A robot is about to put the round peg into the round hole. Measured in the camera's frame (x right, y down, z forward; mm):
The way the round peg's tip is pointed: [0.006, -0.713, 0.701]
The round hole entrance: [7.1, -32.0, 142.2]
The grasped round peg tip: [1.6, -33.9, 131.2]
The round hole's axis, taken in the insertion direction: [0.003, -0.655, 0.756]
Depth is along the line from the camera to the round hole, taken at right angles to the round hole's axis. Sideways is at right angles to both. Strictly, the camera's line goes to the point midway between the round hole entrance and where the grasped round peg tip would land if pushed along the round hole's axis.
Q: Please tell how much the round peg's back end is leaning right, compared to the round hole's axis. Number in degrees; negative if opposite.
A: 0
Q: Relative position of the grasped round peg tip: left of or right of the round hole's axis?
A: Left
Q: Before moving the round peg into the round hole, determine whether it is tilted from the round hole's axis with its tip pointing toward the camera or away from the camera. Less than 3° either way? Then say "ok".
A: Toward
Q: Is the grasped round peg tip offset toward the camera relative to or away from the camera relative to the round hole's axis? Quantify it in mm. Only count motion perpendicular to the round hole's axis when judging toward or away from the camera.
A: Toward, 9 mm
